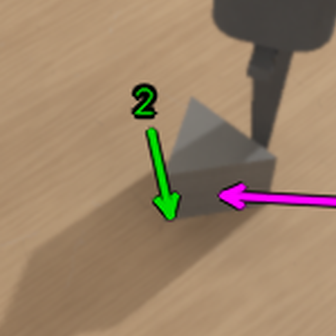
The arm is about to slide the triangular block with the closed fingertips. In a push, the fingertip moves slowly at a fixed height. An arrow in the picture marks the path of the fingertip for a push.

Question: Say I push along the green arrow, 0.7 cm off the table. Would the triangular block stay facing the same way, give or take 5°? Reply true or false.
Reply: false
